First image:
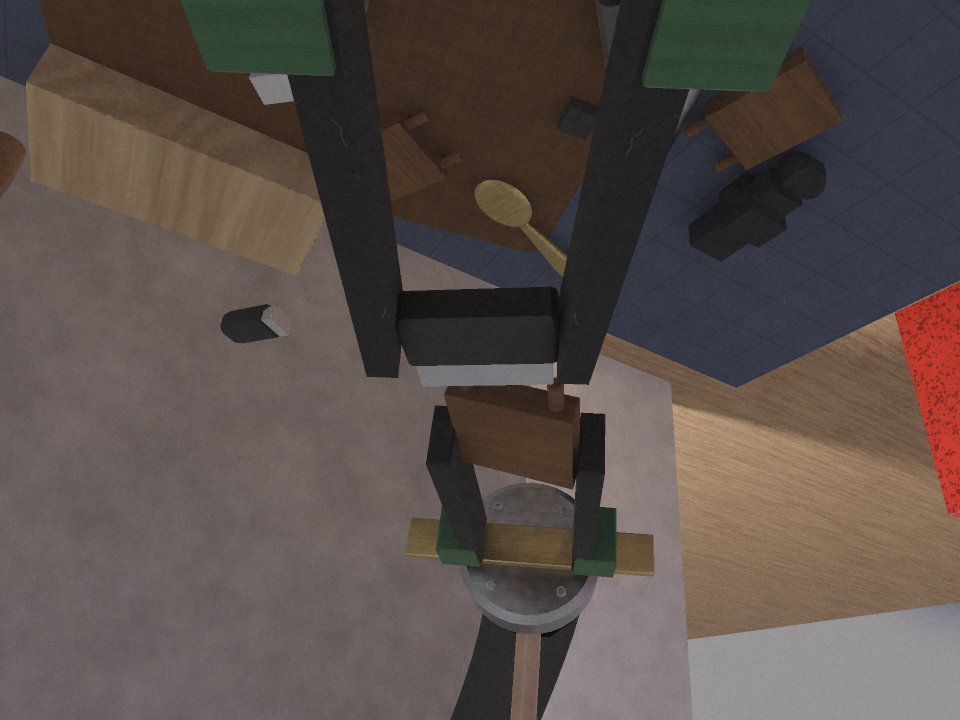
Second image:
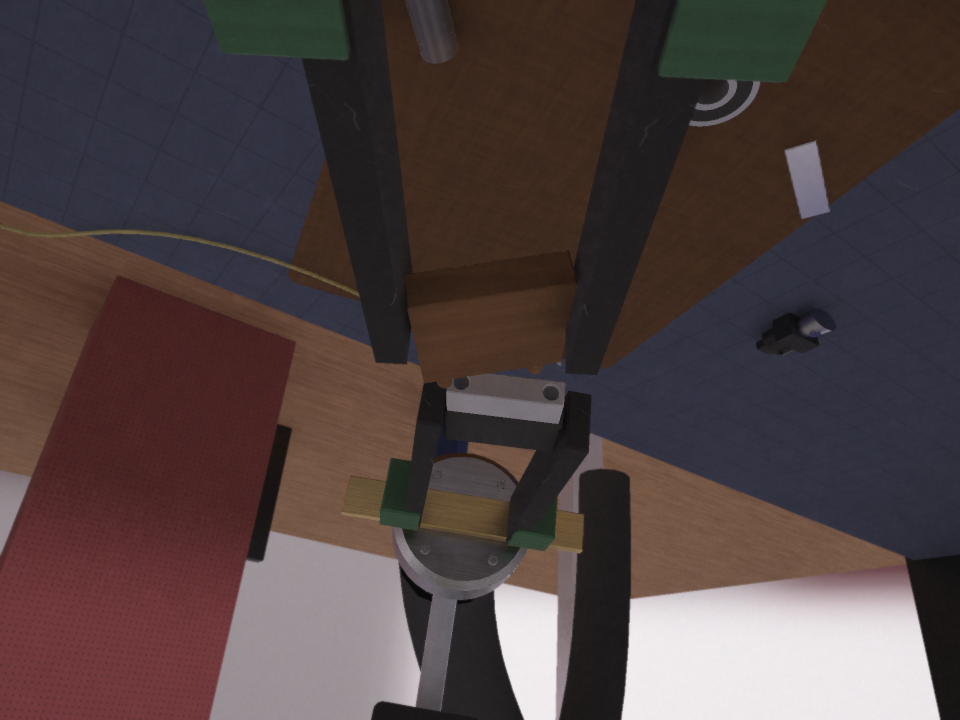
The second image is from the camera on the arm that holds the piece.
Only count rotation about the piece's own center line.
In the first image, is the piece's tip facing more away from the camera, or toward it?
toward
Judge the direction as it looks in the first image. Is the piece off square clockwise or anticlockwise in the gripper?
clockwise
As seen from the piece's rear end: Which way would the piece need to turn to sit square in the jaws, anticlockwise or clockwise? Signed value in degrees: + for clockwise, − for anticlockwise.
12
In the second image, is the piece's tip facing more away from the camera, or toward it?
away
